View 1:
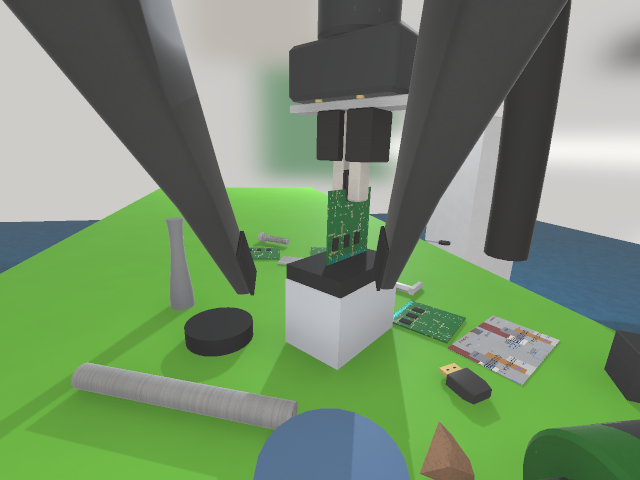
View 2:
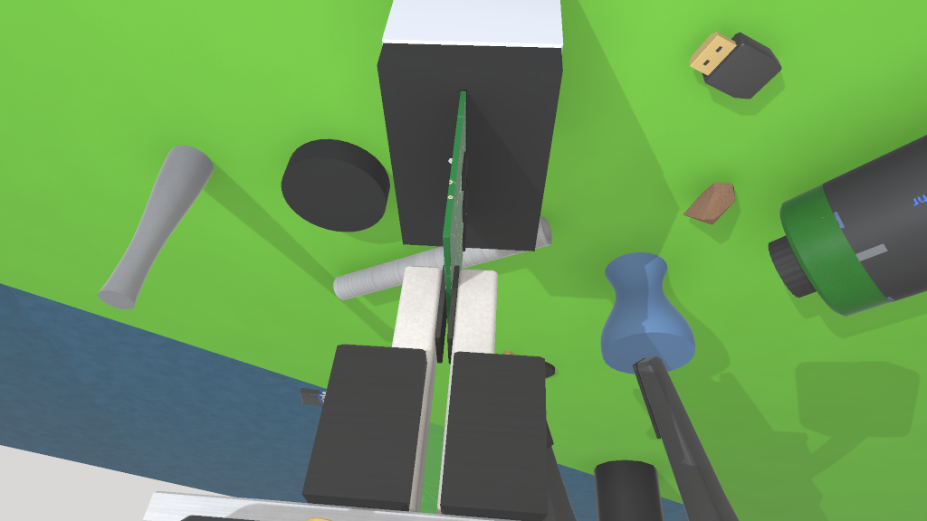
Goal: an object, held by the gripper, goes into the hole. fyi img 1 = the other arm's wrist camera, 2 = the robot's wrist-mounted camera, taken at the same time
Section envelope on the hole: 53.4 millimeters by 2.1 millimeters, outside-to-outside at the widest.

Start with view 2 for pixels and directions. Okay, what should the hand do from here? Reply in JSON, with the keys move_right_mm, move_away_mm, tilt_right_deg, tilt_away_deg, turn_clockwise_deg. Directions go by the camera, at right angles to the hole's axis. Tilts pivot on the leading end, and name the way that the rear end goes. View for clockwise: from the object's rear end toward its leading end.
{"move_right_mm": -0.1, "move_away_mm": 0.0, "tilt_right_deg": 0, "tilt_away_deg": 0, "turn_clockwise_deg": 0}
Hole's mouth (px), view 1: (347, 257)
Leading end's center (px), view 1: (347, 257)
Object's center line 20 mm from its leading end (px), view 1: (349, 233)
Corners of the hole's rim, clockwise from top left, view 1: (325, 265), (364, 250), (366, 251), (327, 266)
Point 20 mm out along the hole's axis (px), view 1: (348, 233)
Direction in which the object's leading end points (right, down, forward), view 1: [-0.03, 0.96, 0.27]
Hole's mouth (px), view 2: (463, 161)
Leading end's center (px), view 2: (463, 161)
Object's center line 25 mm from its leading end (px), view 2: (457, 218)
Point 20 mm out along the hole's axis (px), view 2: (459, 206)
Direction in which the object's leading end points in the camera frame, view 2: [0.08, -0.79, 0.60]
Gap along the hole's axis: 0.2 mm
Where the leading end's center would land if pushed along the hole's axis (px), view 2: (463, 160)
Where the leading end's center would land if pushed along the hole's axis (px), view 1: (347, 257)
